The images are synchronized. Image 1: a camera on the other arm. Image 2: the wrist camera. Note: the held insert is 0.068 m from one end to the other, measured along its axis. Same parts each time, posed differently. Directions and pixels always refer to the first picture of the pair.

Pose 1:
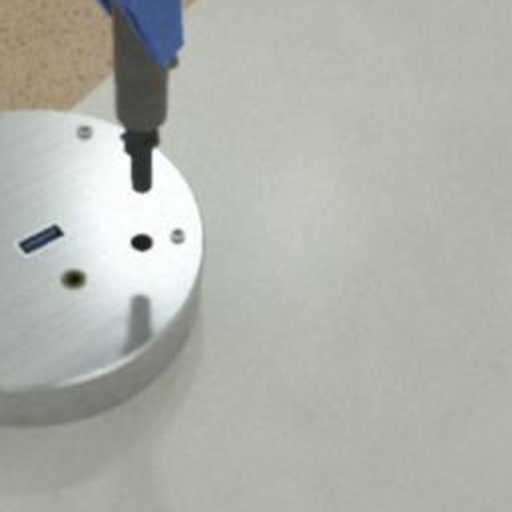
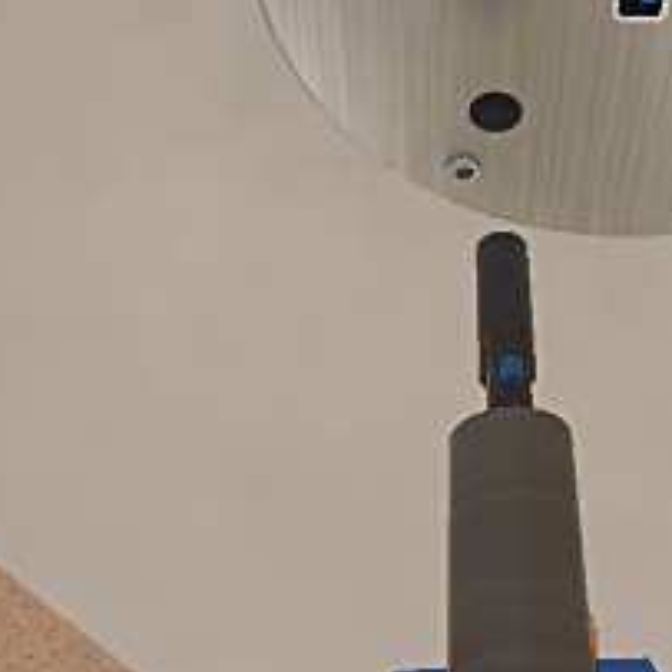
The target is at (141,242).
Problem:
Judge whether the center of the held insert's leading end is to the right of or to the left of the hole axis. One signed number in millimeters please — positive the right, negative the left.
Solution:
0
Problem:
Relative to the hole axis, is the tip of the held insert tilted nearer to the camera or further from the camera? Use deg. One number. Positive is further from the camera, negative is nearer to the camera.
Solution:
0
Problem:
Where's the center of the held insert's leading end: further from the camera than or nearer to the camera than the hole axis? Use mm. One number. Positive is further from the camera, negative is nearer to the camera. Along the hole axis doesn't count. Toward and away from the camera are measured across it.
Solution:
0
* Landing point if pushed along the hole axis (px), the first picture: (141,242)

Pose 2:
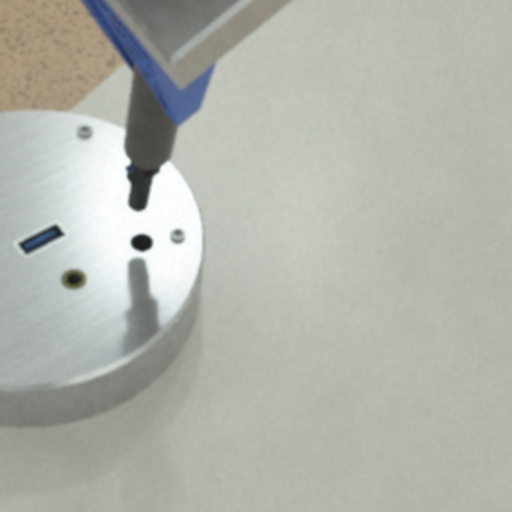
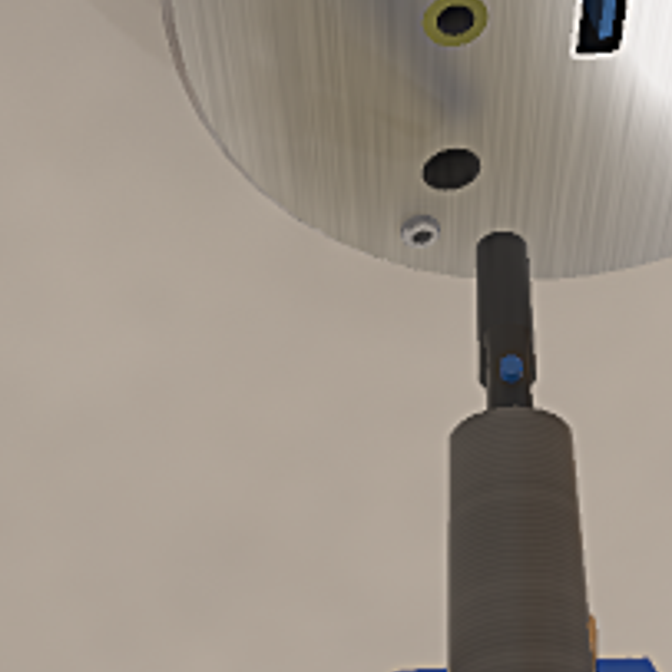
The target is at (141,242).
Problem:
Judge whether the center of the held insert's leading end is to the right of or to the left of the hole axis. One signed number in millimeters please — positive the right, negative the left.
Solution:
-1
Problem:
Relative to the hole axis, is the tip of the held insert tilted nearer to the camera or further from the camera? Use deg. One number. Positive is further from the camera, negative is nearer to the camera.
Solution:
9
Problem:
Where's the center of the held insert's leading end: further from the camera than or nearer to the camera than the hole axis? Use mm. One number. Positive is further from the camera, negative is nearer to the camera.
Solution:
3
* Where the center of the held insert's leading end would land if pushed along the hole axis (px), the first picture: (137,232)

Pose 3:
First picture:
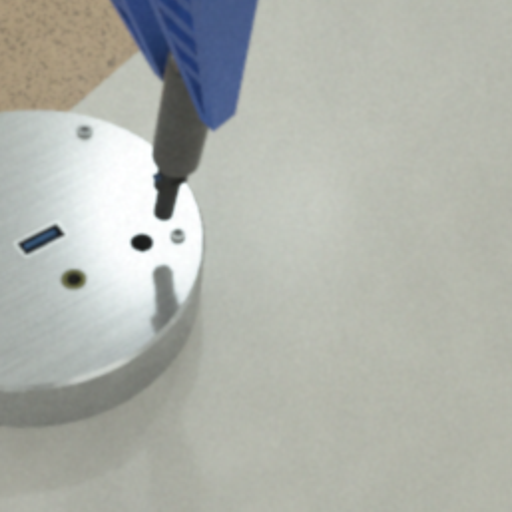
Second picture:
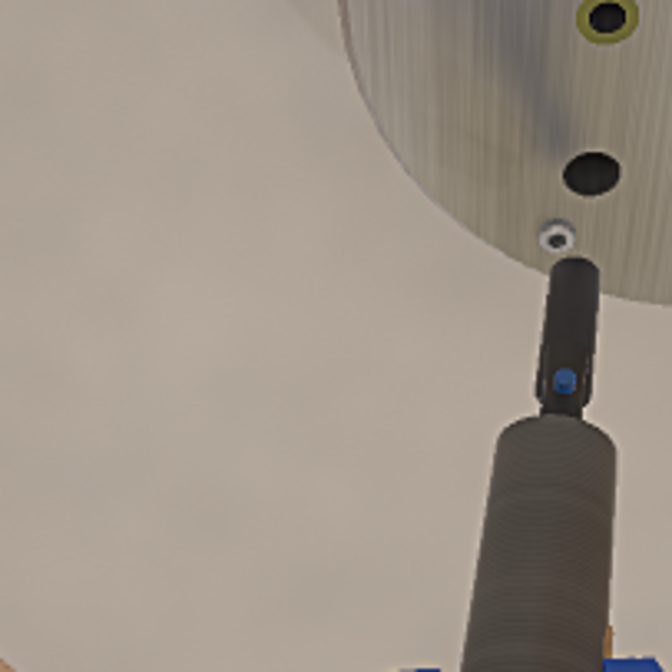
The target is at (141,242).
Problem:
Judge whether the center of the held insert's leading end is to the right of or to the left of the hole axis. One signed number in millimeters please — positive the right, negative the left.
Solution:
6
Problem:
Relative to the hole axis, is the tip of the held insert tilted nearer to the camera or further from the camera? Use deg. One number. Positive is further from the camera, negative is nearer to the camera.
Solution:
7
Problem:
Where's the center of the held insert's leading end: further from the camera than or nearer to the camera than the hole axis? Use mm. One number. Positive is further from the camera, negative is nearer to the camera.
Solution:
1
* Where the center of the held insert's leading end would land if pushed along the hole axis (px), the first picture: (162,240)

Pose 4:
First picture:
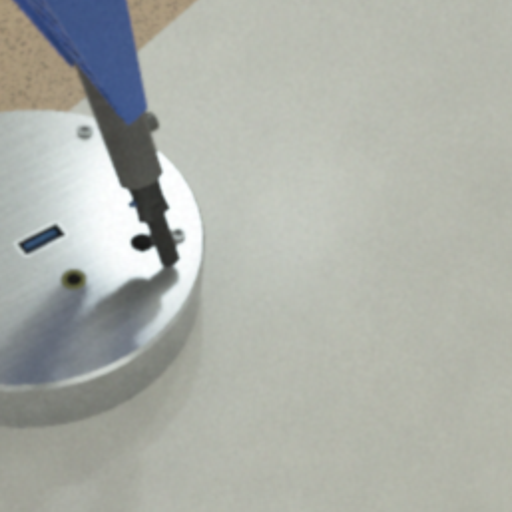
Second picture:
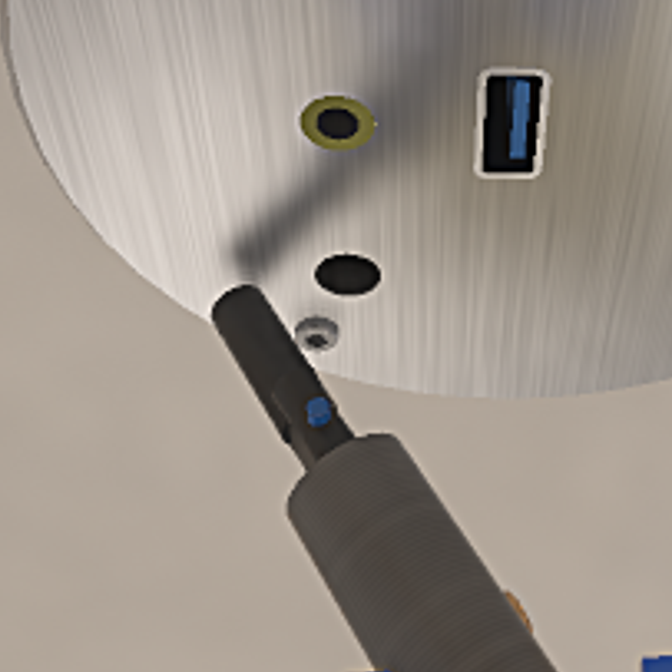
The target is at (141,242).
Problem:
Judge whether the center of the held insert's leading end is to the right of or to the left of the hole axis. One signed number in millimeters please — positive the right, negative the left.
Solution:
8
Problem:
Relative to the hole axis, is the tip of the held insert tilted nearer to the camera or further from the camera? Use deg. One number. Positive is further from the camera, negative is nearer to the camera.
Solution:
-25
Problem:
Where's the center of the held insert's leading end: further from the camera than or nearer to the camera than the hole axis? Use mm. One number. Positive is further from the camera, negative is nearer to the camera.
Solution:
-8
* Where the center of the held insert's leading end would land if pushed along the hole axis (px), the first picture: (170,267)

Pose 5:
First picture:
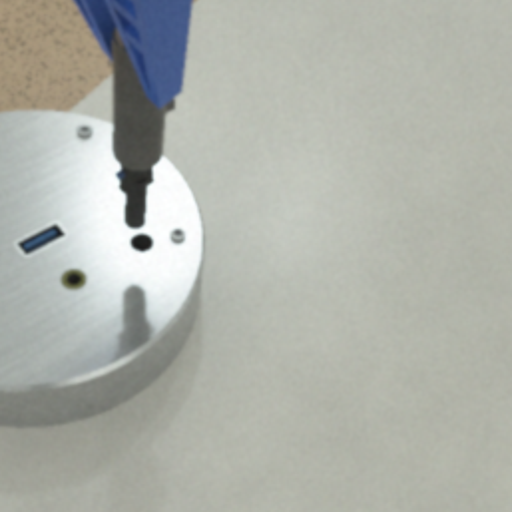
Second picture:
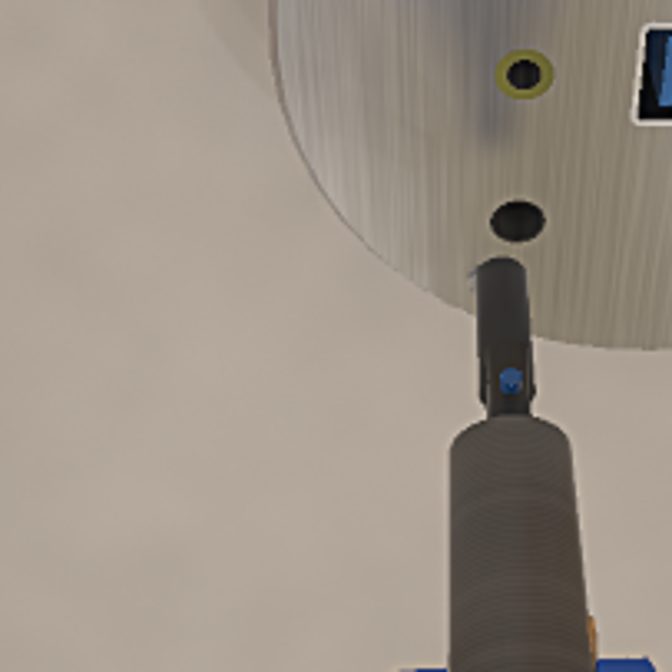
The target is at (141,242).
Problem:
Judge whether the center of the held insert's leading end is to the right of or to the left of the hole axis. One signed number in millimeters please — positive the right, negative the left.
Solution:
-2
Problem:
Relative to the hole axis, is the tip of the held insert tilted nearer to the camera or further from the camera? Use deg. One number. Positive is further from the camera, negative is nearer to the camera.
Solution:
-2
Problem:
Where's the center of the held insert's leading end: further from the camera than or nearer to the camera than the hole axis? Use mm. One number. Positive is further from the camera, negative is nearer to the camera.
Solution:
-4
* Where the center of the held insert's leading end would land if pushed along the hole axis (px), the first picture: (135,255)
